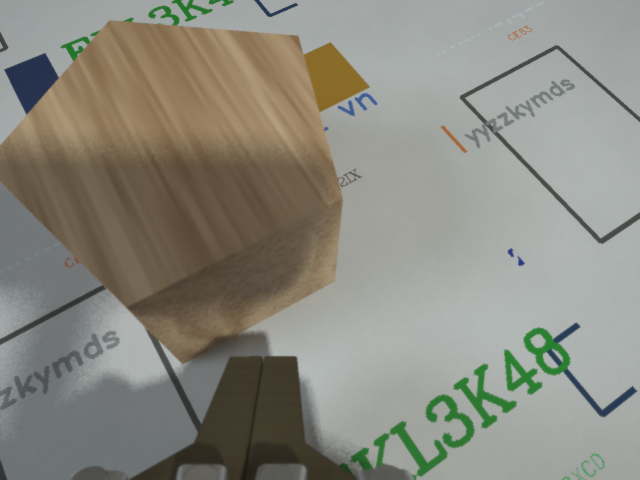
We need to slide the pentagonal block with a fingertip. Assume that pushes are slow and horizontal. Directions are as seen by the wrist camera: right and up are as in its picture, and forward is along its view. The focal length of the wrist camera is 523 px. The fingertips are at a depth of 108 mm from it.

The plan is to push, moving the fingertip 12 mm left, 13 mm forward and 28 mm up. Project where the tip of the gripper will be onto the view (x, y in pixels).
(221, 268)

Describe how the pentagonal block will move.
It slides along with almost no turn.
